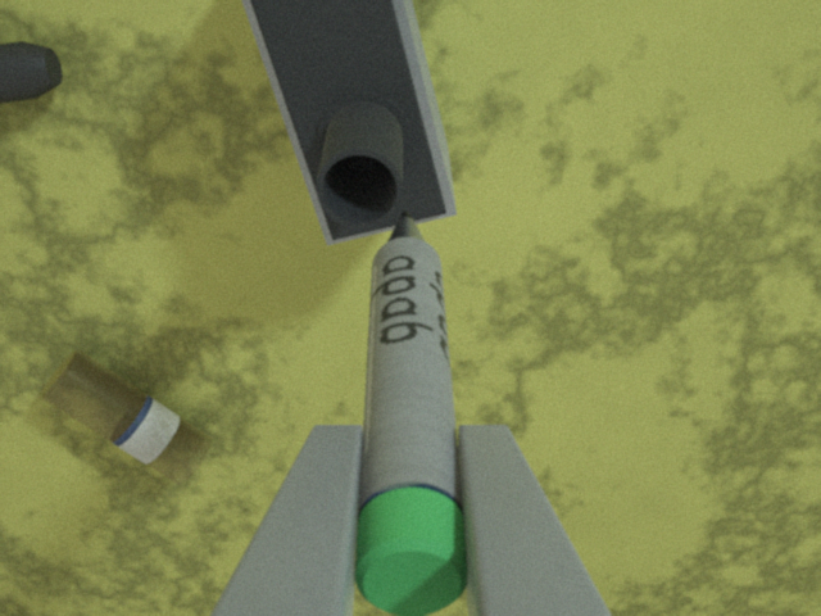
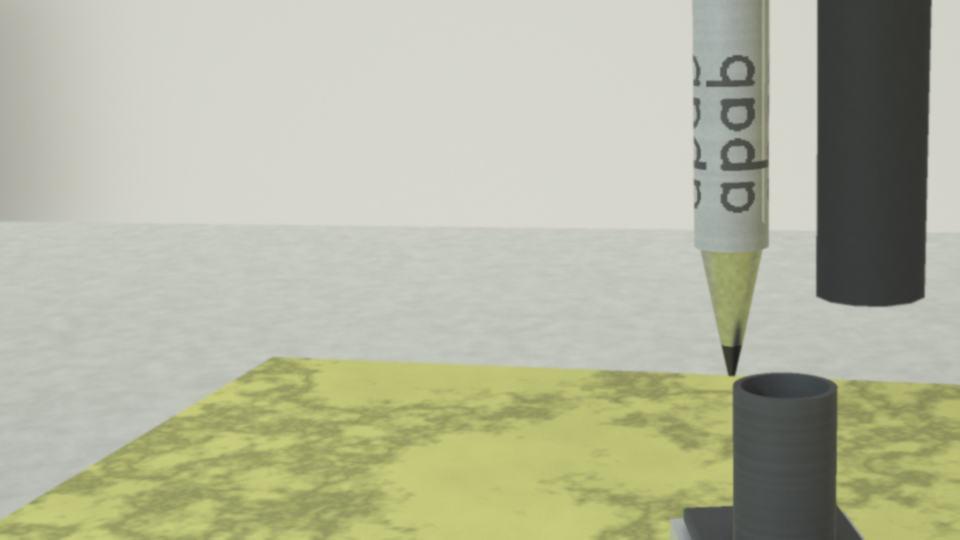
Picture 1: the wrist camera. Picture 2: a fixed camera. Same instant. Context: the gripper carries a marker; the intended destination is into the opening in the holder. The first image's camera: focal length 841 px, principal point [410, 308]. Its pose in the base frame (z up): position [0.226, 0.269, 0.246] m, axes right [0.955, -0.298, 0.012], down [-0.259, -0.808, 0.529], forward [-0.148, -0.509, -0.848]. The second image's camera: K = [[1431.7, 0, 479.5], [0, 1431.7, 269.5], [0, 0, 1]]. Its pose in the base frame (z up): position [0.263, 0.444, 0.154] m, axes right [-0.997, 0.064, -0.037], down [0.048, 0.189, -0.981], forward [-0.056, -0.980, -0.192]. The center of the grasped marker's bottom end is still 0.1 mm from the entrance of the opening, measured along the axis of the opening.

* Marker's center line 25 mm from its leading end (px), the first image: [406, 270]
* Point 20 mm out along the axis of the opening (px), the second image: [785, 275]
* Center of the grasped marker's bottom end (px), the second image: [731, 375]
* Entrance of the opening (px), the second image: [784, 386]
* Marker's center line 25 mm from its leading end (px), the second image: [731, 240]
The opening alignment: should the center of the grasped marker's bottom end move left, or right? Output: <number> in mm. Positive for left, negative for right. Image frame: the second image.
-9
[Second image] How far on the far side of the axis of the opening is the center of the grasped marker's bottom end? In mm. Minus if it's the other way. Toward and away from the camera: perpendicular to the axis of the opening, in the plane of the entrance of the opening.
+6
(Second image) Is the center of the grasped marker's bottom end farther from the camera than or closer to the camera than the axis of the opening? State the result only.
Farther
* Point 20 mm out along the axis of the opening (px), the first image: [355, 233]
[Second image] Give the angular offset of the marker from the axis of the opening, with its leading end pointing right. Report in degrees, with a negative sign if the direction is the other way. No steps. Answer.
0.0
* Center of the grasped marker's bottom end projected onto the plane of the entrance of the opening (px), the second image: [731, 376]
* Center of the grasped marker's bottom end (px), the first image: [405, 213]
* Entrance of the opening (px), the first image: [359, 189]
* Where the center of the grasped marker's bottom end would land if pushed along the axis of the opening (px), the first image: [405, 212]
